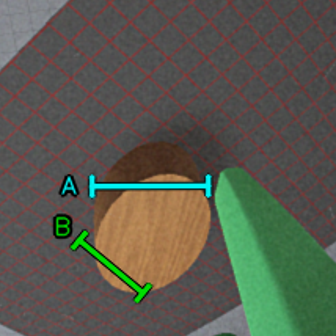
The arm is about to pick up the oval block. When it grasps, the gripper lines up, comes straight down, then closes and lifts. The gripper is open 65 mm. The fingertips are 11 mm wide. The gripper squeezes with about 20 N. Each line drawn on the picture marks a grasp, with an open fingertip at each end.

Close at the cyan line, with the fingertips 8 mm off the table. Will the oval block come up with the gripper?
Yes
